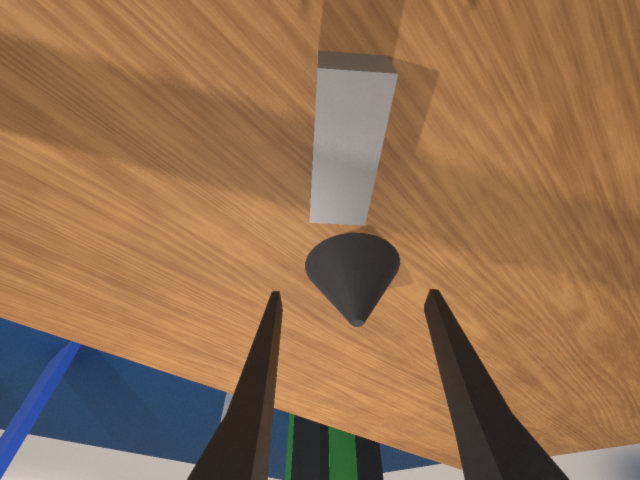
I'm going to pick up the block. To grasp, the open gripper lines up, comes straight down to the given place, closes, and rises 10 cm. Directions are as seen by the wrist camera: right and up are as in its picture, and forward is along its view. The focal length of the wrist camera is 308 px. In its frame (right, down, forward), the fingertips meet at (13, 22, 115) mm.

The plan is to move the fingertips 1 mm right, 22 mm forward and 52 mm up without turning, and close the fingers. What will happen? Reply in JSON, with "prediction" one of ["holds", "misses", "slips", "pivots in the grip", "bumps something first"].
{"prediction": "misses"}

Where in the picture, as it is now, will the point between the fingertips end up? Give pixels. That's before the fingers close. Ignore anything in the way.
(349, 172)

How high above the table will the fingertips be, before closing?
31 mm

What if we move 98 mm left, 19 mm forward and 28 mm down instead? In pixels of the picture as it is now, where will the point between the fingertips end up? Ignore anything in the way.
(122, 354)

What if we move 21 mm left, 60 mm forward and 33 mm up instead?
(305, 219)

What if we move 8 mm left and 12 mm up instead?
(333, 266)

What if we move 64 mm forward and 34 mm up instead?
(341, 218)
